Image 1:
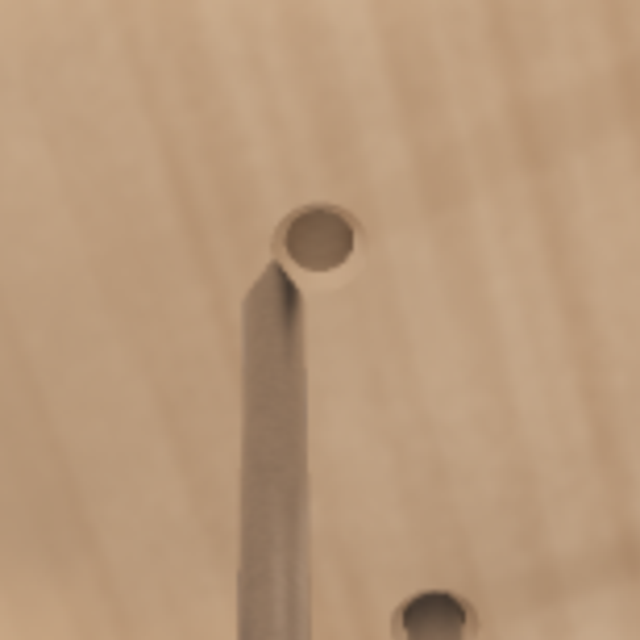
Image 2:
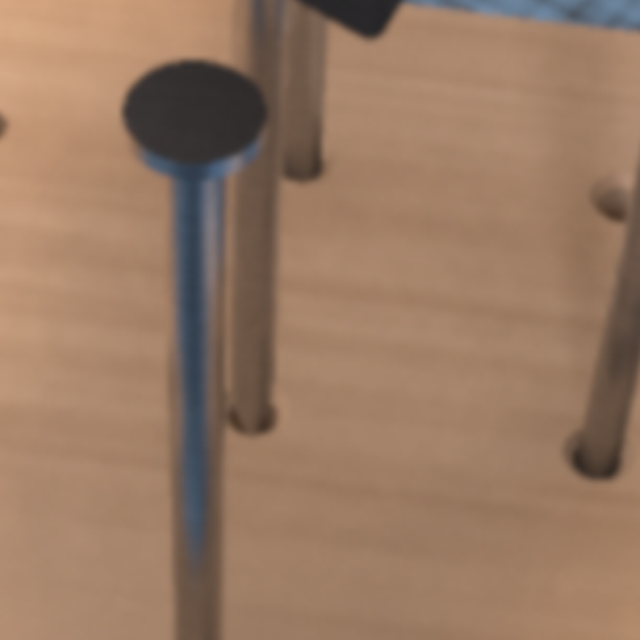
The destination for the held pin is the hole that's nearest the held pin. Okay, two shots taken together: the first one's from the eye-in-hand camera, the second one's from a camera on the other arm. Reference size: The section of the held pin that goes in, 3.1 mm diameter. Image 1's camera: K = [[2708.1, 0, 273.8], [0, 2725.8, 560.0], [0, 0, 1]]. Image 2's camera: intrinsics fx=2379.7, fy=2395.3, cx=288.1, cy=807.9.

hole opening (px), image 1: [319, 247]
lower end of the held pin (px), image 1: [274, 263]
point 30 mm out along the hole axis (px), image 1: [329, 576]
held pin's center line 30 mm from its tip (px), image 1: [274, 595]
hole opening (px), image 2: [253, 409]
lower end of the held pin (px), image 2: [250, 435]
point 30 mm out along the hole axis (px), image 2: [261, 77]
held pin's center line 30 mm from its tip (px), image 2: [258, 106]
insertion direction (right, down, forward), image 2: [-0.03, 0.50, 0.87]
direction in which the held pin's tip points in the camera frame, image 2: [-0.03, 0.50, 0.87]
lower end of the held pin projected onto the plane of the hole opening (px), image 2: [250, 436]
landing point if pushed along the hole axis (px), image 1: [274, 262]
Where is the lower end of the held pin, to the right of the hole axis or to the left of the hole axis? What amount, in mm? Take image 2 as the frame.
left, 0.2 mm
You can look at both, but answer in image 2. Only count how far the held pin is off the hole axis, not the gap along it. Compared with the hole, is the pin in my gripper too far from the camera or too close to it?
It's too close to the camera.
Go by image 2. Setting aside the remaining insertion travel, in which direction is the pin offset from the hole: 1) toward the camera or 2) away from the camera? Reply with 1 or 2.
1
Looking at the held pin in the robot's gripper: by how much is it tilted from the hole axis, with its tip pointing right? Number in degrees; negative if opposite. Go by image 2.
0
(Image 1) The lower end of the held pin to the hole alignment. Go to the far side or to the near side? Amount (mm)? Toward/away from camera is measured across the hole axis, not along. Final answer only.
near side, 0.8 mm
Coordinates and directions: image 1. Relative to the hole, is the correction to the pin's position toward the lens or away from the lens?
Toward the lens
